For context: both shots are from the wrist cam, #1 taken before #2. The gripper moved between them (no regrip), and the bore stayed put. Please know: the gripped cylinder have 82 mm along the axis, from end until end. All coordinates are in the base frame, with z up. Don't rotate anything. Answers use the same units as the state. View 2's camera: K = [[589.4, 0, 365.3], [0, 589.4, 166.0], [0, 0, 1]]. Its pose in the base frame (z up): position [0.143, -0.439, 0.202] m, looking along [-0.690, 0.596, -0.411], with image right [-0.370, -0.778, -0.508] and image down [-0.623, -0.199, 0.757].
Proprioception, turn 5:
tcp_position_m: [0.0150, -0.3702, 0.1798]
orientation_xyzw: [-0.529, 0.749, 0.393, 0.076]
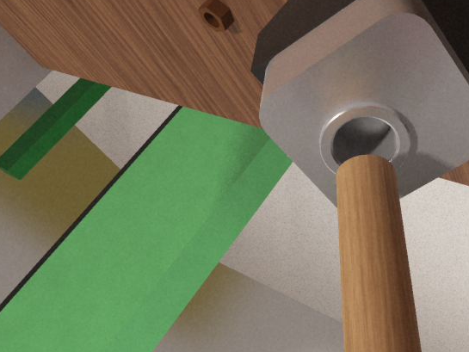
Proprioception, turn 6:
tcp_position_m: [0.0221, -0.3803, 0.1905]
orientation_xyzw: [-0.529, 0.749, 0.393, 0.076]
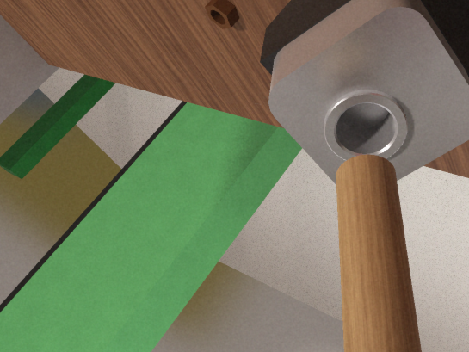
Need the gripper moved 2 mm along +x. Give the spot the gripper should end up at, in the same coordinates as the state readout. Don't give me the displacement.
[0.0241, -0.3803, 0.1905]
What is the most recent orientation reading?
[-0.529, 0.749, 0.393, 0.076]
